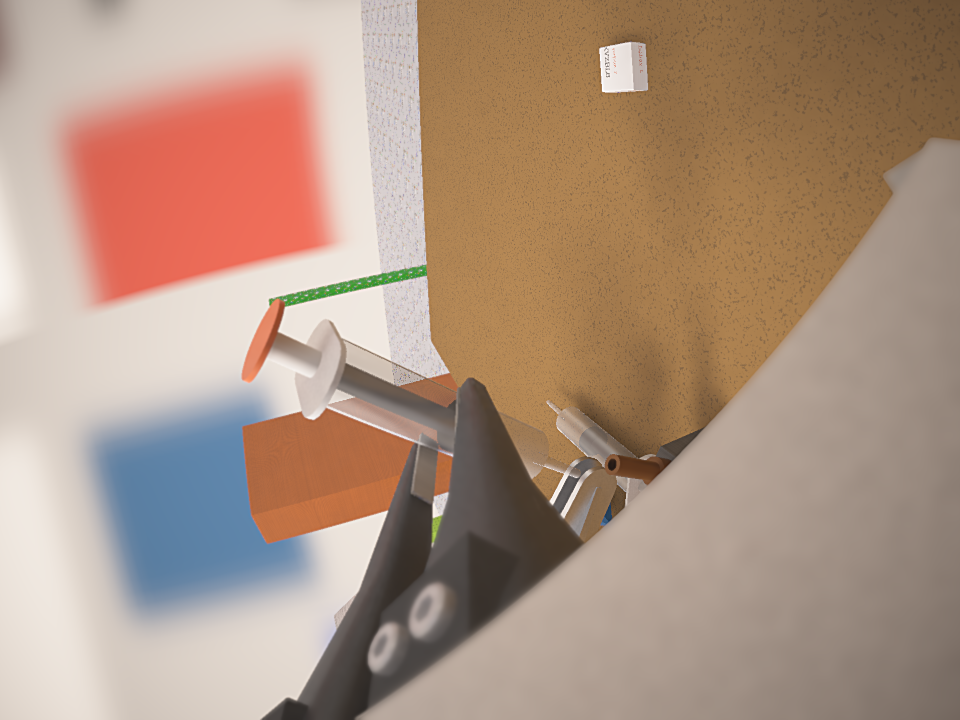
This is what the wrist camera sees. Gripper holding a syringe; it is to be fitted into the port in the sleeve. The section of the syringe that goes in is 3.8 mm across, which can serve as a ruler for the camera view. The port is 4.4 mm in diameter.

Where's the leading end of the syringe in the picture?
[577, 473]
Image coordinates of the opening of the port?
[612, 464]
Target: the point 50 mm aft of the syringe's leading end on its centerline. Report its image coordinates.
[465, 428]
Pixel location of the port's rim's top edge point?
[613, 458]
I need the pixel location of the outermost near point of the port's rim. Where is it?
[616, 465]
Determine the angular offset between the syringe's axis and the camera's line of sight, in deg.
42°
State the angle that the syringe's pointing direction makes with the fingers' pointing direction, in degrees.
71°
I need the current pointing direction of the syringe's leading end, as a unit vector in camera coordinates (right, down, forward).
[0.75, 0.39, 0.54]
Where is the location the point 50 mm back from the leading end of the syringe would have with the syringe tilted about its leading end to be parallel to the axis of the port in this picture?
[448, 451]
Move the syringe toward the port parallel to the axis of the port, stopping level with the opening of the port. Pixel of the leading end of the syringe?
[599, 477]
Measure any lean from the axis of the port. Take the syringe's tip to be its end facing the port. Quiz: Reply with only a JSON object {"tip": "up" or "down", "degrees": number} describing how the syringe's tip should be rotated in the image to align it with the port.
{"tip": "up", "degrees": 8}
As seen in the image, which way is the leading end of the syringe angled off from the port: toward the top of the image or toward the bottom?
bottom
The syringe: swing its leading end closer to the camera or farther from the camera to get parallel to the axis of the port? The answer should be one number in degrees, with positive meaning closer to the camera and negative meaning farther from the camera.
7
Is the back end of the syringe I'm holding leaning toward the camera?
Yes.
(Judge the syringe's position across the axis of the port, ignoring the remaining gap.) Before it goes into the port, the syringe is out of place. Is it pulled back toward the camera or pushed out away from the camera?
Pushed out
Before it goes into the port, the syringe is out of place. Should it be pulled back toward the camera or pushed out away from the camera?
Pulled back
